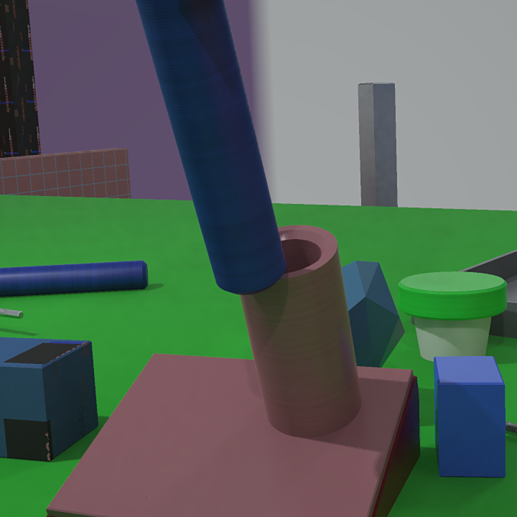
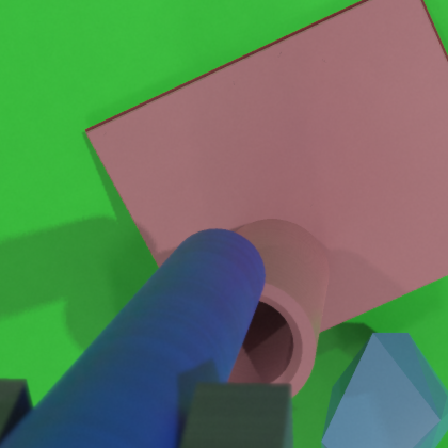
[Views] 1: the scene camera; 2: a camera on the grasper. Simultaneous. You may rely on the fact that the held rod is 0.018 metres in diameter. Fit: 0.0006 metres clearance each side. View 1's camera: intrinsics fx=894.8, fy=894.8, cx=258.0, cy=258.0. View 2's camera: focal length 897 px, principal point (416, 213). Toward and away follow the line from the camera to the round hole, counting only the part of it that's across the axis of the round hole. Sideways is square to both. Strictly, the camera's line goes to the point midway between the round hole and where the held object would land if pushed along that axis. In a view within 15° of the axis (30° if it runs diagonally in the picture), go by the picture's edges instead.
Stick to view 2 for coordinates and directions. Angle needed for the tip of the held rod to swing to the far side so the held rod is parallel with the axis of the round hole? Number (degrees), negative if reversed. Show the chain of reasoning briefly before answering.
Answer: If it were straight, the held rod would be seen about 19° from end-on
It's seen about 17° from end-on
Its back end leans 19 - 17 = 2° to the near side, so its tip points to the far side
So: -2

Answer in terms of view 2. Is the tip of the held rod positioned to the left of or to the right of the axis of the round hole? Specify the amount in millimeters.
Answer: 10.6 mm left

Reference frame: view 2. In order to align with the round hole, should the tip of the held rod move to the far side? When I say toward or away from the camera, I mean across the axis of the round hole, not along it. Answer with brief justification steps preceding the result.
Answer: View 2: tip at (218, 272), round hole at (244, 347)
View 1: tip at (252, 279), round hole at (284, 251)
Let g be the gap along the axis, d the offset away from view 2's camera, and s the offset to the right in view 2
s ≈ -10.6 mm
In view 2 it looks -11.6 mm out along the axis: 0.38 g + 0.92 d + 0.07 s = -11.6
In view 1 it looks -5.3 mm out along the axis: 0.87 g + 0.13 d + 0.47 s = -5.3
Solving: g = 1.5 mm, d = -12.4 mm
So: Yes

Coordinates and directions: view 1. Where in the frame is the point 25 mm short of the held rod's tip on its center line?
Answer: (229, 190)

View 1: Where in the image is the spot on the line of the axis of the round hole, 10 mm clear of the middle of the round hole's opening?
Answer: (277, 217)

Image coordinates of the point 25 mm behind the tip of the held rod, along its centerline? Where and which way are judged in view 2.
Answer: (195, 310)

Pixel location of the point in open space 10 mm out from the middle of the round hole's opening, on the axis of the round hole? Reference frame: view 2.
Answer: (236, 367)

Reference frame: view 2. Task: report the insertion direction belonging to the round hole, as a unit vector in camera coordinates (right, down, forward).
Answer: [-0.04, -0.22, 0.97]

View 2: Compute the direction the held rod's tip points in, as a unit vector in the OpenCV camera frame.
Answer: [-0.06, -0.18, 0.98]

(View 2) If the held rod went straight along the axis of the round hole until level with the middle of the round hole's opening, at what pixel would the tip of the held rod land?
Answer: (220, 270)

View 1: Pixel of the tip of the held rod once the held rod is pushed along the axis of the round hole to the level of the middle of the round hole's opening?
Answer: (253, 283)
